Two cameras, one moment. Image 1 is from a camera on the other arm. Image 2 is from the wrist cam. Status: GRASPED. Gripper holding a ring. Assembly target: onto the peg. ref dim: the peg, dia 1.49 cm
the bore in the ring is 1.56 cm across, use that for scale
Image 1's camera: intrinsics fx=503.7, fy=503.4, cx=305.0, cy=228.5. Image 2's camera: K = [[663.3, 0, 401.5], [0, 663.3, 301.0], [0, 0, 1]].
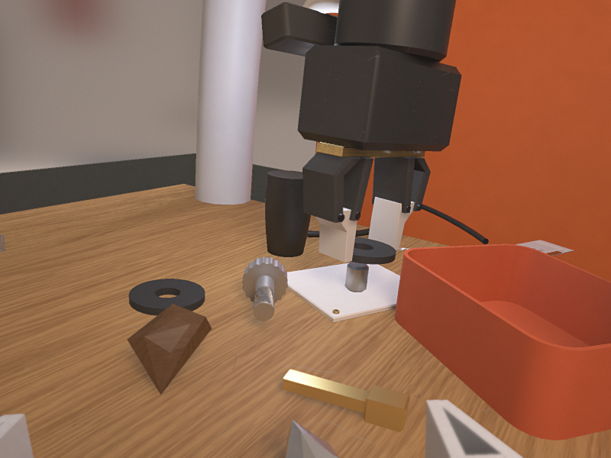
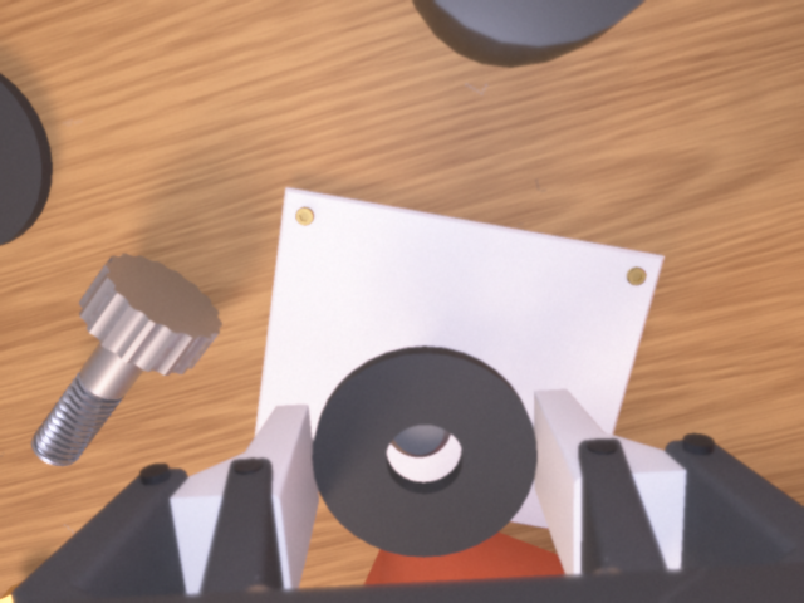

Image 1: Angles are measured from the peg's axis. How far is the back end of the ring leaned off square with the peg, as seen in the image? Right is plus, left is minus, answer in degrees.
1.7°
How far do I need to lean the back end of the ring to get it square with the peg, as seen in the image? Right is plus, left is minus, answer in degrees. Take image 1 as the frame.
-1.7°
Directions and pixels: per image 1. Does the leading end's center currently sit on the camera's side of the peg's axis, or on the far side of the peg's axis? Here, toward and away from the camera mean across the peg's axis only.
far side
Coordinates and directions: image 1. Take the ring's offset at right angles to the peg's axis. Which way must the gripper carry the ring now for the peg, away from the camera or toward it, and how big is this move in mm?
Toward the camera, 1.0 mm.
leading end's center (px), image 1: x=361, y=253
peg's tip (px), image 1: x=358, y=263
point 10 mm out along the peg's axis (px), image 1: x=359, y=250
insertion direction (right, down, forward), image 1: [-0.08, 0.96, 0.28]
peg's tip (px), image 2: x=418, y=431
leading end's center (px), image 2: x=423, y=448
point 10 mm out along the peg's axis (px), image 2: x=416, y=453
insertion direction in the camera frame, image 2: [0.05, -0.27, 0.96]
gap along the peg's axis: 7.5 mm
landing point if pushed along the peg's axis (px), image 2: x=424, y=432
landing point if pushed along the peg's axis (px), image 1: x=359, y=263
